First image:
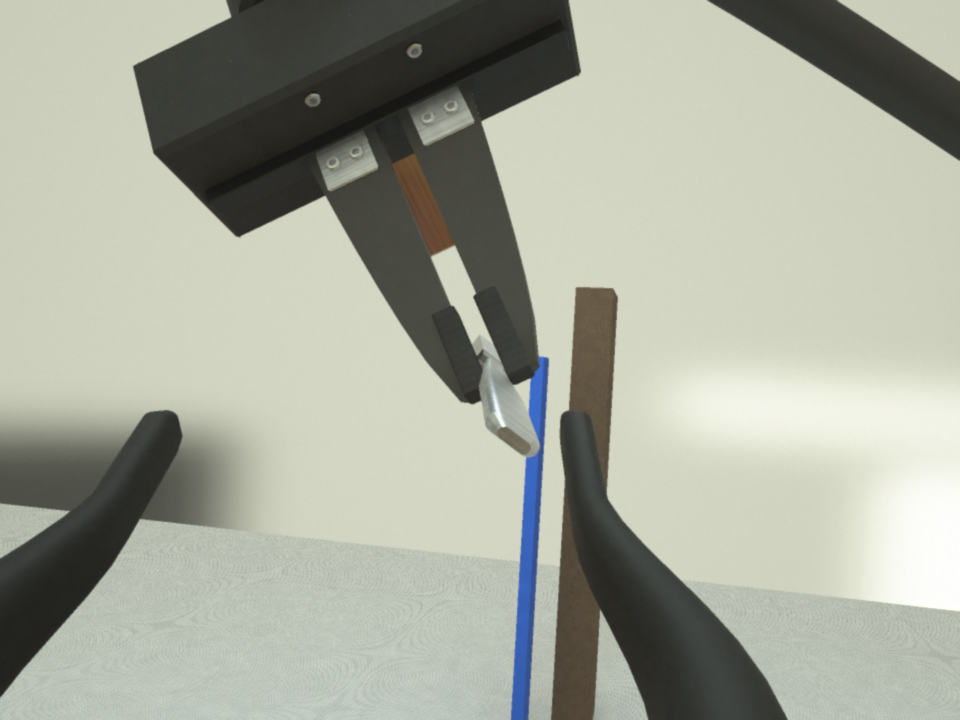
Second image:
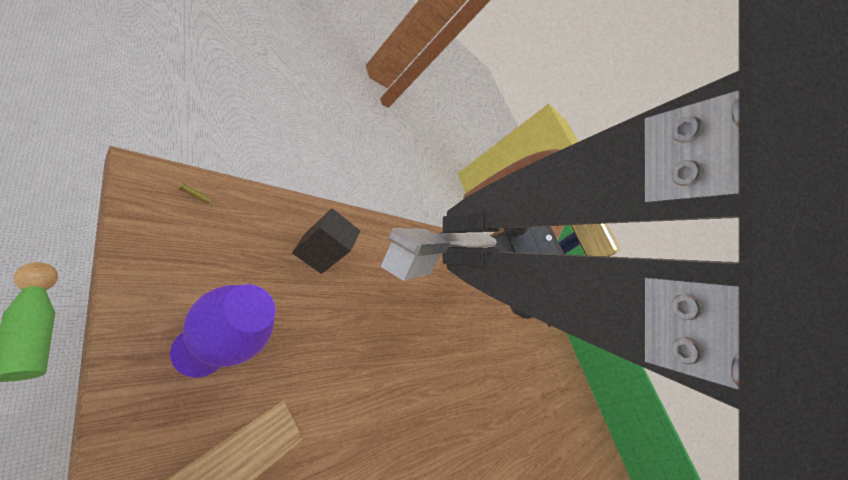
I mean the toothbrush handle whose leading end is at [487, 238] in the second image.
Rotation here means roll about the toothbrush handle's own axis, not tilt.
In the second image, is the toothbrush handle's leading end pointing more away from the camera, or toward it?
away

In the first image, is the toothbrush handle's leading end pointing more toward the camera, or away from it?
toward

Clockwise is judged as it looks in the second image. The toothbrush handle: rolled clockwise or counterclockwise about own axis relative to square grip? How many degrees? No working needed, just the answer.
clockwise, 27°

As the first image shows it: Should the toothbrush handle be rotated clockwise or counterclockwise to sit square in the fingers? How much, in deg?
clockwise, 27°

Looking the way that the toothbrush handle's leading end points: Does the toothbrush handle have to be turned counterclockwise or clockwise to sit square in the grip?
counterclockwise
